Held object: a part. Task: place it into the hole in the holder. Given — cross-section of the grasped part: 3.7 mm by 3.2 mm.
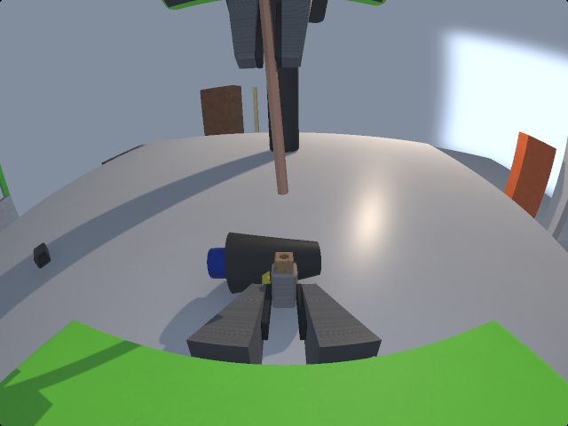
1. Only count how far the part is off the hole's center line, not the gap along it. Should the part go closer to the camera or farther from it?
Farther

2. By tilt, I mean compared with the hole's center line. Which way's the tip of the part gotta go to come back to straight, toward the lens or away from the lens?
Toward

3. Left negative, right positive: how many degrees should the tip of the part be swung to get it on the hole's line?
-5°

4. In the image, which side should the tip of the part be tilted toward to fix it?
Left
